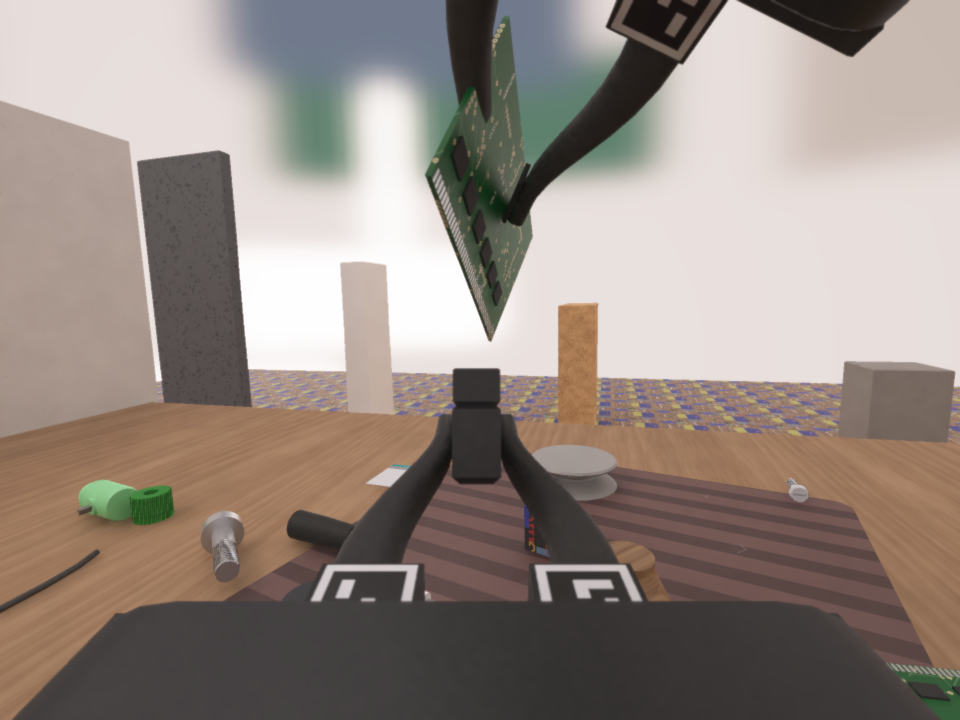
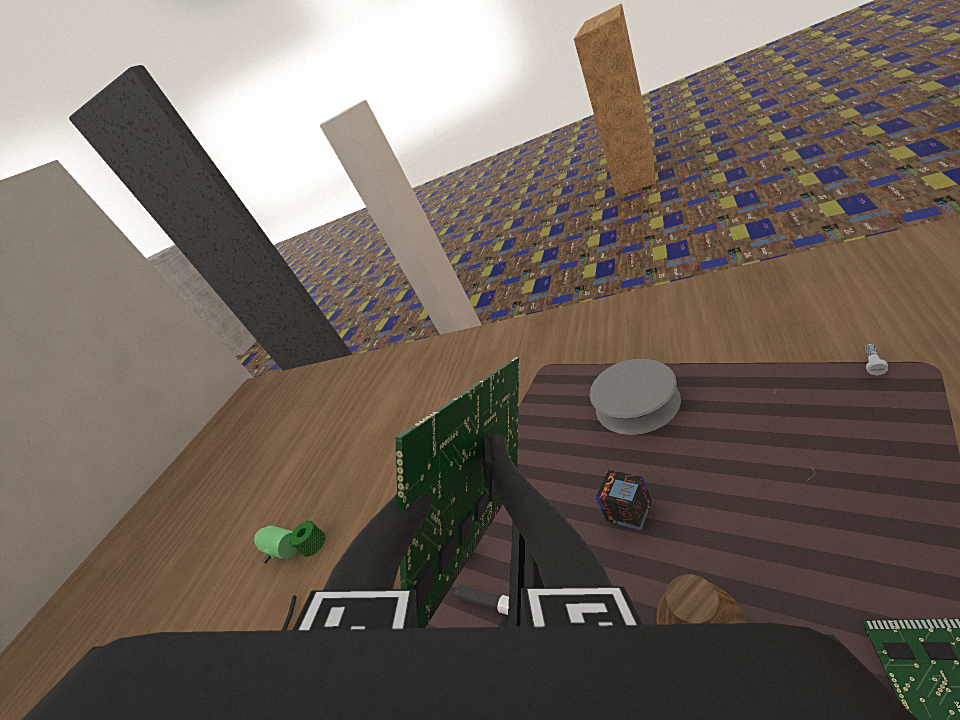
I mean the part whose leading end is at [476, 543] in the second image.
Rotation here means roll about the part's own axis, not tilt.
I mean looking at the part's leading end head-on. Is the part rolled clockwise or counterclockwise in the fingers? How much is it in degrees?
Counterclockwise, 21 deg
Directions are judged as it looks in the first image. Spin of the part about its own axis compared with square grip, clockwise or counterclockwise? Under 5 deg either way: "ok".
Counterclockwise
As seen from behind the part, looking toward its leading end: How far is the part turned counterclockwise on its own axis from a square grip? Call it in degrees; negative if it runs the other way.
-21
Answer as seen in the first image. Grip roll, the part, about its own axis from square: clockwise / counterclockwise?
Counterclockwise
